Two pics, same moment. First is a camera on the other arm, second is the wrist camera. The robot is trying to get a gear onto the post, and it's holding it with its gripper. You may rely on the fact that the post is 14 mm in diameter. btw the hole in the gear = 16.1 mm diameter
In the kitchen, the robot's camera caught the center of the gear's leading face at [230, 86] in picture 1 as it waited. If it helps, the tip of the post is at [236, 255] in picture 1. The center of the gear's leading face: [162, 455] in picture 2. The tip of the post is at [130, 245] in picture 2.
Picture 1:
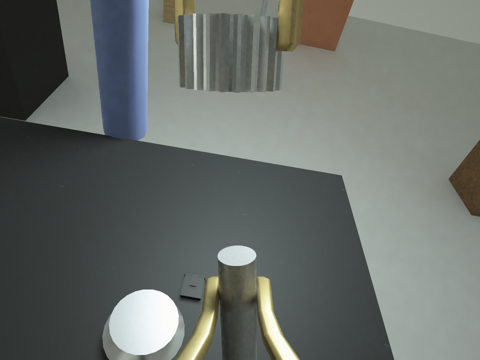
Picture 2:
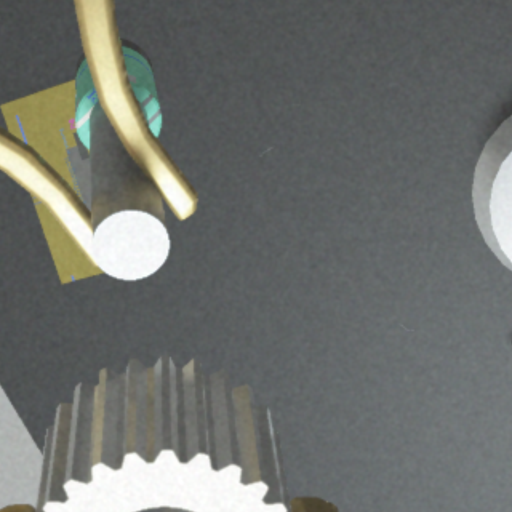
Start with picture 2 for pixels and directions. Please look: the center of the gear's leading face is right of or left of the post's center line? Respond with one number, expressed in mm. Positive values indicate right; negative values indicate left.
1.5
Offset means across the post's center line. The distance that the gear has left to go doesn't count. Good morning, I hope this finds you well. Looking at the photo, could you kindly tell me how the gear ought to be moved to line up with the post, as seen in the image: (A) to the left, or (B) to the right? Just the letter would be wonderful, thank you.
A
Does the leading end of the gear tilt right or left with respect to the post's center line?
right
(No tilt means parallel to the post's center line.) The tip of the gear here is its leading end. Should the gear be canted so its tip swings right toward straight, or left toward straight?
Left
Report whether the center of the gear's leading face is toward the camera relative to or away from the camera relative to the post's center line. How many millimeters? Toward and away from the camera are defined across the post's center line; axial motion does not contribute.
away, 1.3 mm
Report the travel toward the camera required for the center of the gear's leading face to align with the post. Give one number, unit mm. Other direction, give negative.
1.3
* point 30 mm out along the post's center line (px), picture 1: [234, 176]
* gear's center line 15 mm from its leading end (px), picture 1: [231, 34]
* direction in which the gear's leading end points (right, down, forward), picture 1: [-0.03, 0.94, 0.35]
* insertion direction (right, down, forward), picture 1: [0.02, 0.95, 0.32]
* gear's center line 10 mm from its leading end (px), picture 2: [163, 506]
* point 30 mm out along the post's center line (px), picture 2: [139, 333]
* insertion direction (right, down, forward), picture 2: [-0.08, -0.40, 0.91]
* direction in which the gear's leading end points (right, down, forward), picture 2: [-0.02, -0.41, 0.91]
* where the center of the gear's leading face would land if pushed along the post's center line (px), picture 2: [139, 250]
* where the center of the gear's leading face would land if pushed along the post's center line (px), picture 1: [235, 252]
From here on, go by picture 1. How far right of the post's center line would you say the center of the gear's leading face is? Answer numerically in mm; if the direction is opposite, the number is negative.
-0.6
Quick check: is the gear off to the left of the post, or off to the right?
It's off to the left.
